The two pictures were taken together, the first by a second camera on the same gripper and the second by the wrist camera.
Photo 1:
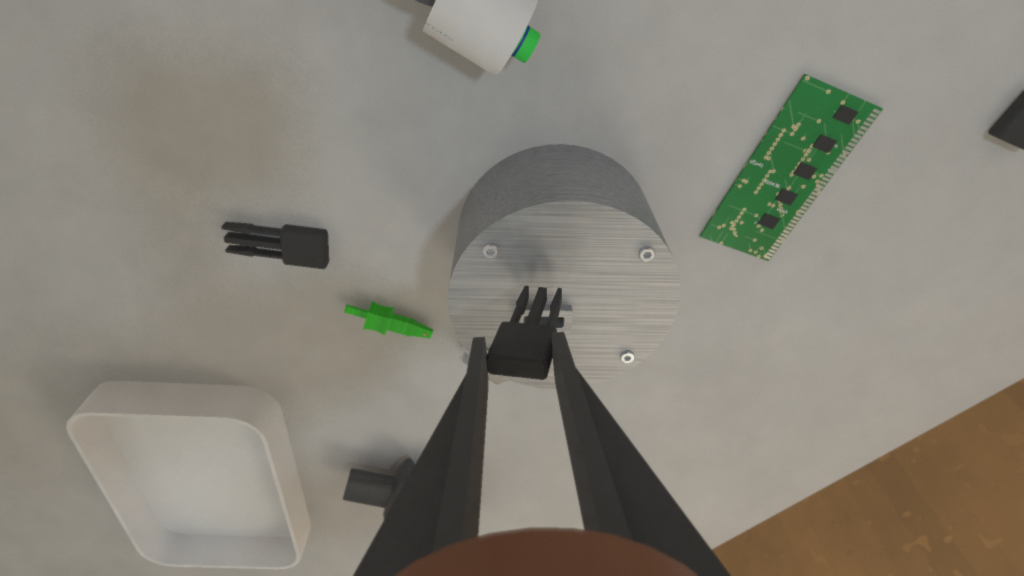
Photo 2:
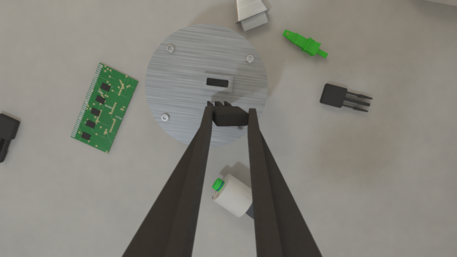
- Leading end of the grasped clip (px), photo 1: (543, 292)
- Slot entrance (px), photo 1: (543, 322)
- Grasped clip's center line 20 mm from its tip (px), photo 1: (533, 319)
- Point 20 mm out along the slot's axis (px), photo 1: (546, 353)
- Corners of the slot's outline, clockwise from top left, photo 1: (523, 316), (564, 316), (563, 327), (523, 327)
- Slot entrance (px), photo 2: (217, 82)
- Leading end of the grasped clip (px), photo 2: (216, 104)
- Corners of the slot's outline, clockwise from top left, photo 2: (206, 77), (228, 80), (227, 87), (206, 85)
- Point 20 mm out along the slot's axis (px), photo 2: (216, 82)
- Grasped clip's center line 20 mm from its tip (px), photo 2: (222, 109)
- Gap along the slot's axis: 2.1 mm
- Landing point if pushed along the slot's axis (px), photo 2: (216, 104)
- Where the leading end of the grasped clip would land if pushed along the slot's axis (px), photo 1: (543, 289)

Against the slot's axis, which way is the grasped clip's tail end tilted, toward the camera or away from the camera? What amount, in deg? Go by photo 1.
5.6 degrees toward

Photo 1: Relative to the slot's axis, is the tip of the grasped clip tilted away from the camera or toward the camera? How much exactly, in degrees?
5.6 degrees away

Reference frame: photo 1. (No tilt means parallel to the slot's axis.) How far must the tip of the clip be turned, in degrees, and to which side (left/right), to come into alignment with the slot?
12.8 degrees, left

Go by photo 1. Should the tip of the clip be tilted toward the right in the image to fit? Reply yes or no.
no

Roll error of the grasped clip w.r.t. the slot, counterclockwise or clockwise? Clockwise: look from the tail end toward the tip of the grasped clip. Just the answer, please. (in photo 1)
Counterclockwise

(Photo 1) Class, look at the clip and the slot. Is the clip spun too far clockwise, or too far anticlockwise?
anticlockwise

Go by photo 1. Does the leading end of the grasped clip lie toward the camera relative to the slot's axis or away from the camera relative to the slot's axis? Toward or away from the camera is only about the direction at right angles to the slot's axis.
Toward

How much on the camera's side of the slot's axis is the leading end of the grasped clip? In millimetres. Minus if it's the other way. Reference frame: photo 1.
16.6

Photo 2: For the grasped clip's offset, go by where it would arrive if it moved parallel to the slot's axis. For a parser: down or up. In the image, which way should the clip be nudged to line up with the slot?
up
